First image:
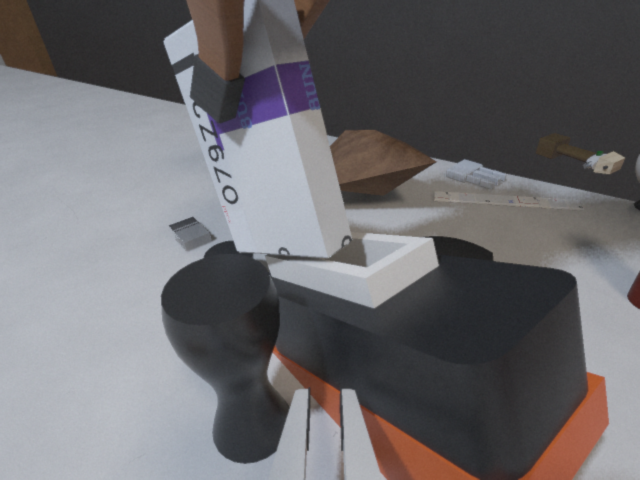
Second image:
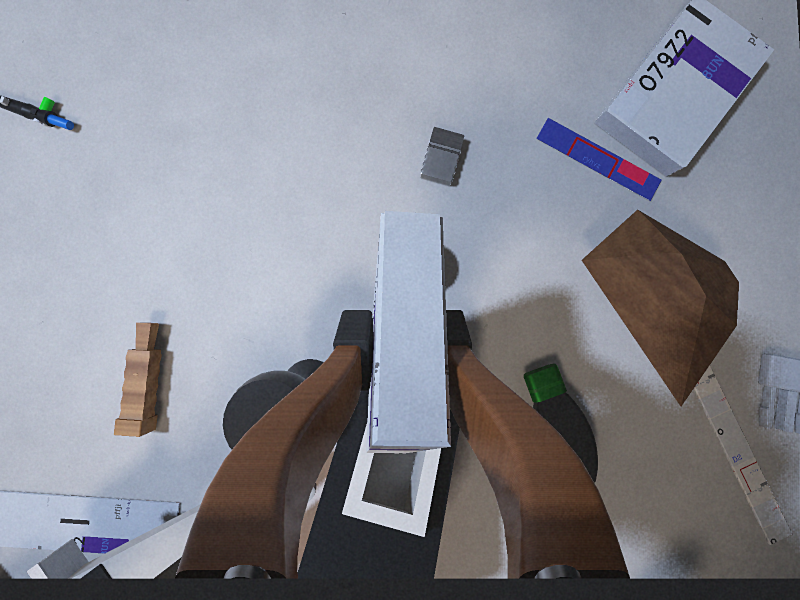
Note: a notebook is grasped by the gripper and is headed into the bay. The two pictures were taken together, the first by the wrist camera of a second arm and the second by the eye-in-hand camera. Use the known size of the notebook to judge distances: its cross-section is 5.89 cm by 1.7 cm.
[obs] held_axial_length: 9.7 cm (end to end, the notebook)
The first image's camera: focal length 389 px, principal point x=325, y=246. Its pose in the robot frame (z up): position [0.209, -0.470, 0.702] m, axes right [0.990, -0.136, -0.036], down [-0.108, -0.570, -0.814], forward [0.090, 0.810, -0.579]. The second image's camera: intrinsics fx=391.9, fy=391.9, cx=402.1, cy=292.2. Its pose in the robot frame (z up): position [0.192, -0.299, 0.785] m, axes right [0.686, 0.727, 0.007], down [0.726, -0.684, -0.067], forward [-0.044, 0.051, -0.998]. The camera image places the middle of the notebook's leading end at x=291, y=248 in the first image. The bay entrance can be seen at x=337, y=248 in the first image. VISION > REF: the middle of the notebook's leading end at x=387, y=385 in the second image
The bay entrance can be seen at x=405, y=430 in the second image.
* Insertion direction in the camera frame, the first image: [0.28, 0.92, 0.28]
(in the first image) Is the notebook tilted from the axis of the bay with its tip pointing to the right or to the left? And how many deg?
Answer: Left, 1.6 deg
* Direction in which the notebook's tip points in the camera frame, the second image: [-0.10, 0.39, 0.92]
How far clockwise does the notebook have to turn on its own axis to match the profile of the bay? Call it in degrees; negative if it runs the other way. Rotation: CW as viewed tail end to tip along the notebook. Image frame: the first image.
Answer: 13.7
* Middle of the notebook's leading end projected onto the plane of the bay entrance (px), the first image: x=293, y=256
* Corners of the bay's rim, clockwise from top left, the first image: x=281, y=251, x=317, y=234, x=408, y=243, x=366, y=267
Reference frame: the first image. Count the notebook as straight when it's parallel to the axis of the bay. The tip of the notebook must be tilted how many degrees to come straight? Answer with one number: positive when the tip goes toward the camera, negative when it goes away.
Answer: +2.6°
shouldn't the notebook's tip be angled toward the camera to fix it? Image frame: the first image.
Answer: yes
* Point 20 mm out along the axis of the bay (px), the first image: x=324, y=205
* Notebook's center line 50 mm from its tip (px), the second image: x=396, y=360
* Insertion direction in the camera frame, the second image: [-0.11, 0.44, 0.89]
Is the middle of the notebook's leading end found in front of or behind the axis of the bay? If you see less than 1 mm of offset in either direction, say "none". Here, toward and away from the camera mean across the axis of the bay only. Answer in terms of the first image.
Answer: Behind
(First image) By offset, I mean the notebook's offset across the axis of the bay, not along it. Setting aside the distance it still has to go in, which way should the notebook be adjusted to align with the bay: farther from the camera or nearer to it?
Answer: Nearer
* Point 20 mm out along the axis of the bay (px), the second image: x=410, y=424
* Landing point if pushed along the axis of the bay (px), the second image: x=386, y=387
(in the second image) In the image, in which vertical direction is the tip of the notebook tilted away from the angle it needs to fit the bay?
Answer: Up
